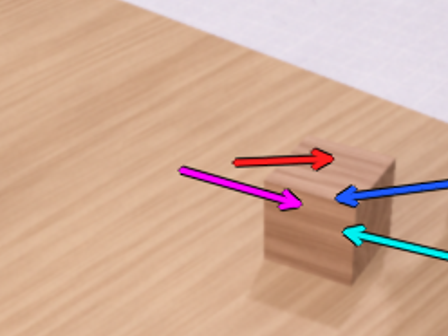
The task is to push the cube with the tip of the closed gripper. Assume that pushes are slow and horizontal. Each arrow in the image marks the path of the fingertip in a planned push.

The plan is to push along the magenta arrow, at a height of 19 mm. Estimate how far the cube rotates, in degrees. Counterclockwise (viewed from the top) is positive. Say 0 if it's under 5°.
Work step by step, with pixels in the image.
The push goes from (182, 170) to (297, 203).
In the image, it goes mostly right.
The center of mass is at (328, 209). Projected to the push's height, it's at (329, 198).
The push's line passes below the center of mass.
Pushing right, below the center of mass, turns it counterclockwise.
Answer: 33
